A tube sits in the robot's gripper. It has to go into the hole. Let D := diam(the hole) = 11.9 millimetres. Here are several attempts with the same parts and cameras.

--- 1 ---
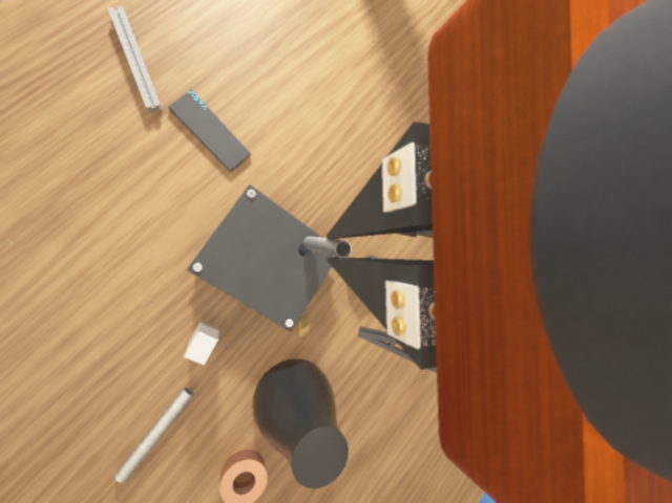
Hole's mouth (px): [305, 249]

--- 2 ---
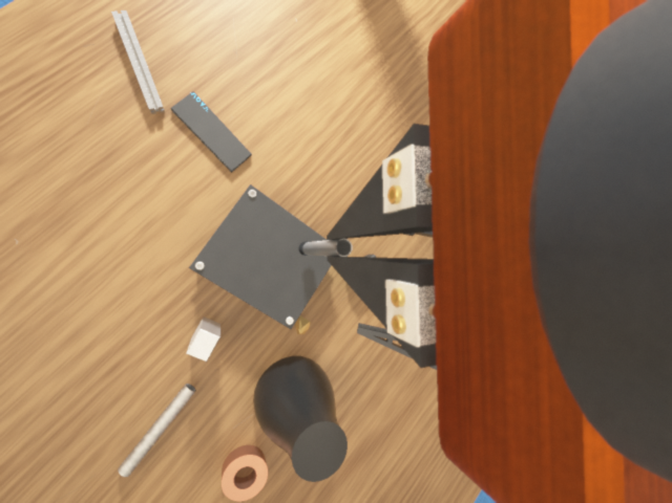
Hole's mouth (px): [305, 248]
